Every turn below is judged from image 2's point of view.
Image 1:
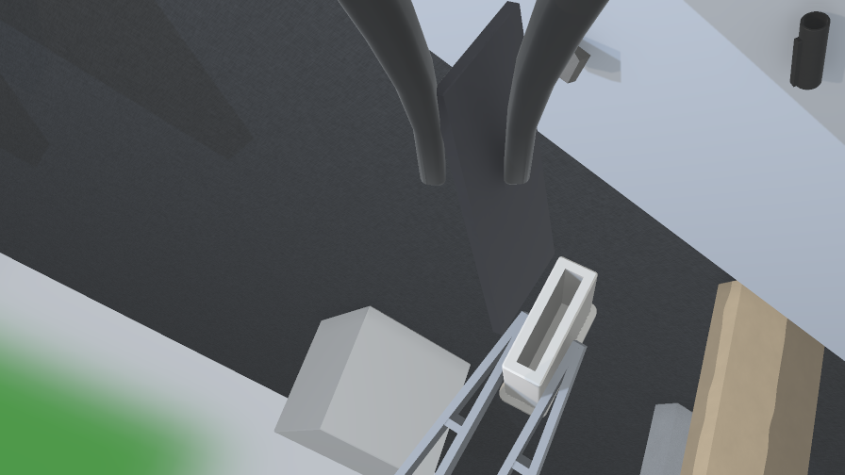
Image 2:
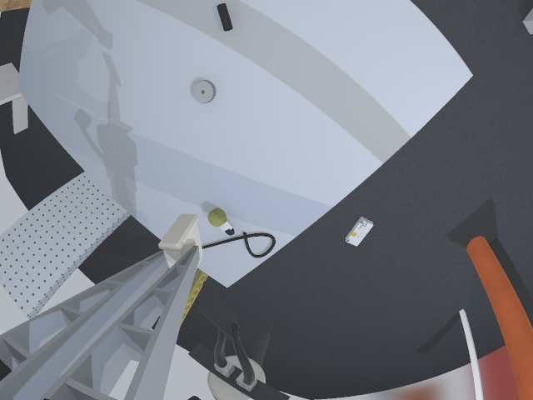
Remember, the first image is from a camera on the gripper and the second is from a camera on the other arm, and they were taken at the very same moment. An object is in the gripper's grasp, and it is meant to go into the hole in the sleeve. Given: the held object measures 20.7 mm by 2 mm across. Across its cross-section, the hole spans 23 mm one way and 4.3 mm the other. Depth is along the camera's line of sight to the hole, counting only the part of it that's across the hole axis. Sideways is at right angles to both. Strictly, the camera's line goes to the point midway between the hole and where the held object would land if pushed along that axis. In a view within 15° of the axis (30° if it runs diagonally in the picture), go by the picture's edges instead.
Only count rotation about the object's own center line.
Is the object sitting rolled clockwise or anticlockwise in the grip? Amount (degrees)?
Anticlockwise, 31°
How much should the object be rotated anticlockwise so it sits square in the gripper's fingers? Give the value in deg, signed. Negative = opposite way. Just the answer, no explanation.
-31
